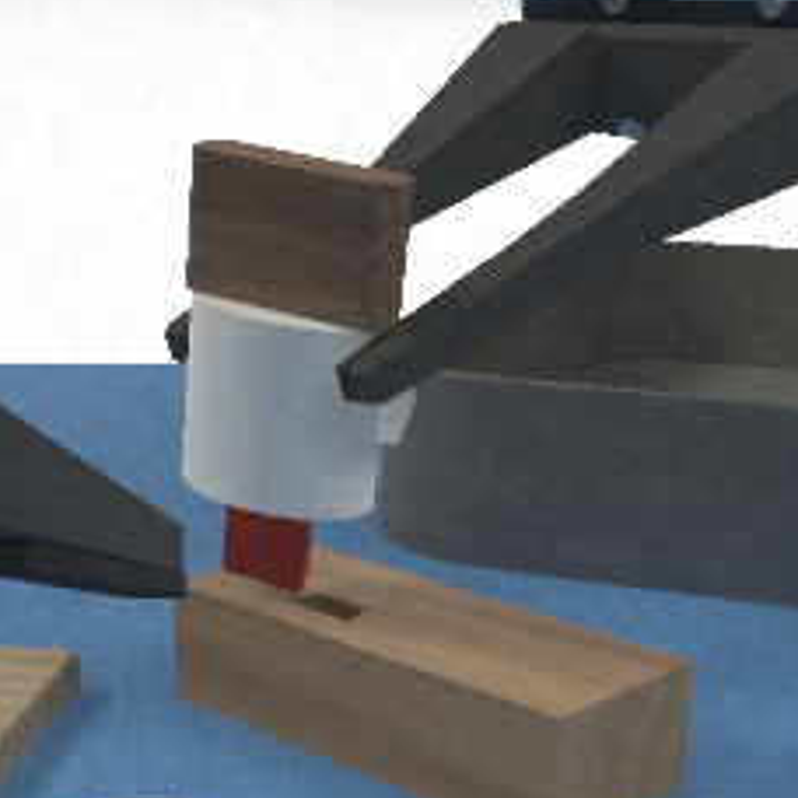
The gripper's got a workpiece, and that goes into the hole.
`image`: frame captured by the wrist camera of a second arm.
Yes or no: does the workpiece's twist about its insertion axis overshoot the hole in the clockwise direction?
No

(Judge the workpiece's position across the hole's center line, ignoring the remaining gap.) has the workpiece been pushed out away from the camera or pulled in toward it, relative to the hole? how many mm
pushed out away from the camera, 6 mm

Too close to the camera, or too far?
Too far.

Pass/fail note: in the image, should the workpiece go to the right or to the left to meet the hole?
To the right

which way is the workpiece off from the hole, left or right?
left

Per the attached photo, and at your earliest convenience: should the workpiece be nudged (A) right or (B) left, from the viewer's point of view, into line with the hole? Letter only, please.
A

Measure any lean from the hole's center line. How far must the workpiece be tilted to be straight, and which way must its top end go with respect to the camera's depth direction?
5 degrees, top end away from the camera

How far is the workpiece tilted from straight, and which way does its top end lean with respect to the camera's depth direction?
5 degrees, top end toward the camera

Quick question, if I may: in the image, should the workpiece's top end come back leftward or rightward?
It should come back 5° leftward.
